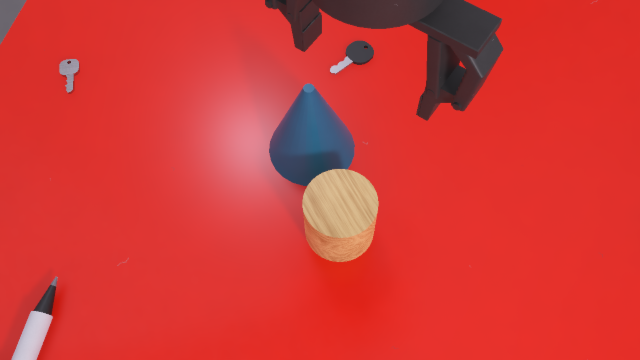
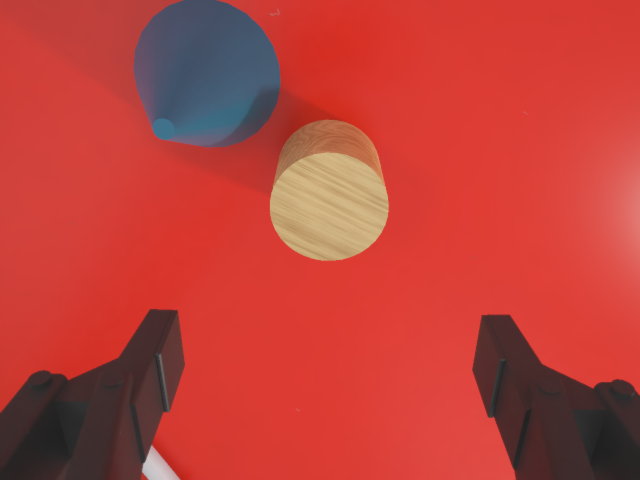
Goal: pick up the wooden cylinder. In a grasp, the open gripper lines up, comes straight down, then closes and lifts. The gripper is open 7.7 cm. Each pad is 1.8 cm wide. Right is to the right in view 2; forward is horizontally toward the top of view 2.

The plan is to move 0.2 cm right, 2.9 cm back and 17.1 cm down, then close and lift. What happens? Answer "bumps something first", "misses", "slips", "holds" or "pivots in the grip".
holds

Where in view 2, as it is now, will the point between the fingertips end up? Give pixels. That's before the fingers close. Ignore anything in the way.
(331, 186)

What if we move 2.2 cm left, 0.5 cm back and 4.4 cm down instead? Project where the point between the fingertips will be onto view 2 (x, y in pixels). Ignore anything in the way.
(263, 268)

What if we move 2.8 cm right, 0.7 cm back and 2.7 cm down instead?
(419, 304)

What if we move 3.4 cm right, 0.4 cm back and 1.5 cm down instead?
(445, 319)

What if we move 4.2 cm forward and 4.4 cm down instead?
(329, 134)

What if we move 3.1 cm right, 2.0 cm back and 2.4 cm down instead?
(425, 344)

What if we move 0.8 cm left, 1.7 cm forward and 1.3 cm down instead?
(300, 259)
